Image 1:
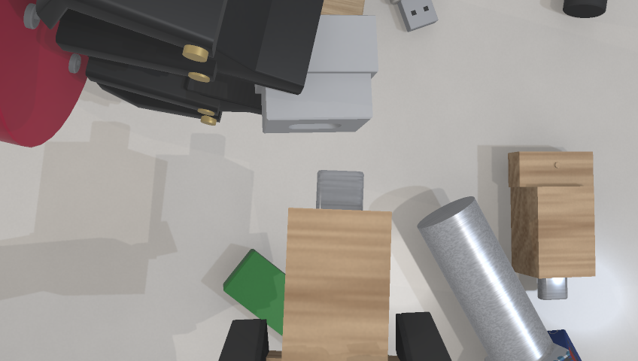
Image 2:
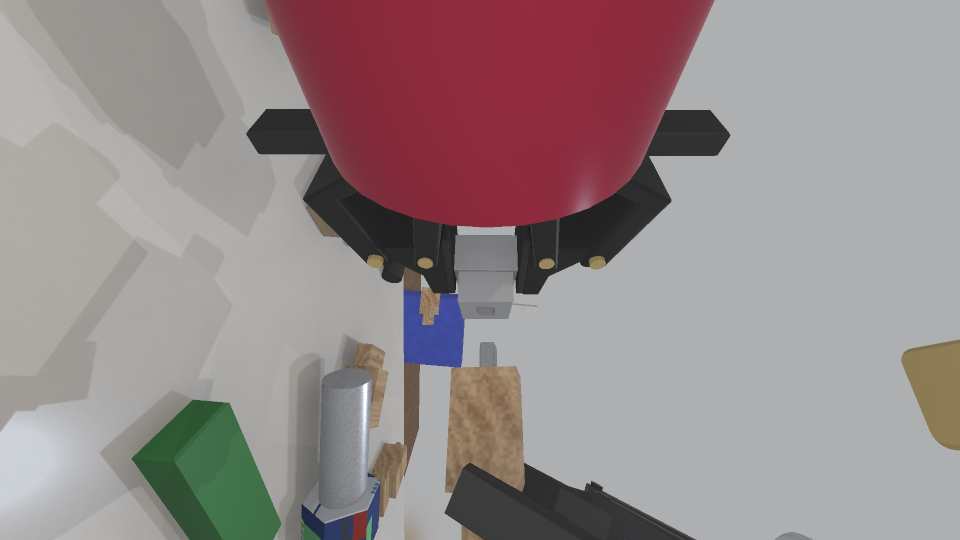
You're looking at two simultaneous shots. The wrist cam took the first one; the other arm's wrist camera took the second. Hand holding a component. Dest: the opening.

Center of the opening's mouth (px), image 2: (485, 311)
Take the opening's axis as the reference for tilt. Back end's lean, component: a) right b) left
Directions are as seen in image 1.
b
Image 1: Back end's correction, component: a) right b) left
a
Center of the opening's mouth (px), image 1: (315, 126)
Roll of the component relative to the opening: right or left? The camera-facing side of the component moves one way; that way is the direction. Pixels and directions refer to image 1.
Left
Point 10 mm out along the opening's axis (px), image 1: (316, 167)
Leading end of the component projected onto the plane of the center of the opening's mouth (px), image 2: (488, 315)
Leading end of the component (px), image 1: (340, 171)
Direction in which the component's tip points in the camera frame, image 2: [0.01, -0.89, 0.45]
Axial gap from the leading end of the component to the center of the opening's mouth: 11 mm
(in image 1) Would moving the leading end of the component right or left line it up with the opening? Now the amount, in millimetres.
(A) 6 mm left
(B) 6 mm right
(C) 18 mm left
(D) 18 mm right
A
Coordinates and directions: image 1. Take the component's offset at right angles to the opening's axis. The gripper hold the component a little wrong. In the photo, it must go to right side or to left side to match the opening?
Left side
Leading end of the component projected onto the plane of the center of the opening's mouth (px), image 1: (338, 125)
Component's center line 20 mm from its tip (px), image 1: (337, 255)
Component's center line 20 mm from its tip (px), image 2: (488, 404)
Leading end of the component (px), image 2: (488, 345)
